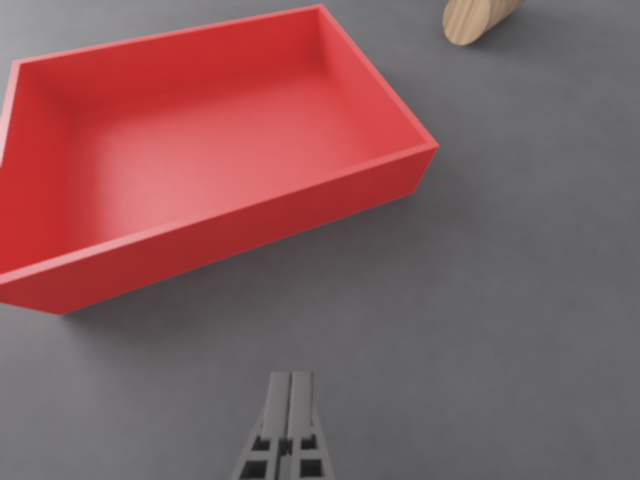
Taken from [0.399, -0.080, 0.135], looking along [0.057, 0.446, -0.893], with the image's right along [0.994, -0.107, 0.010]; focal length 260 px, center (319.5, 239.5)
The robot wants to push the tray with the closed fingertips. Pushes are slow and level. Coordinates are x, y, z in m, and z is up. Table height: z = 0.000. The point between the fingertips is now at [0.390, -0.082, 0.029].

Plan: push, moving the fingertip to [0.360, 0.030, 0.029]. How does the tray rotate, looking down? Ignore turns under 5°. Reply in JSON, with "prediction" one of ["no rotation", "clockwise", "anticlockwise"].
{"prediction": "no rotation"}
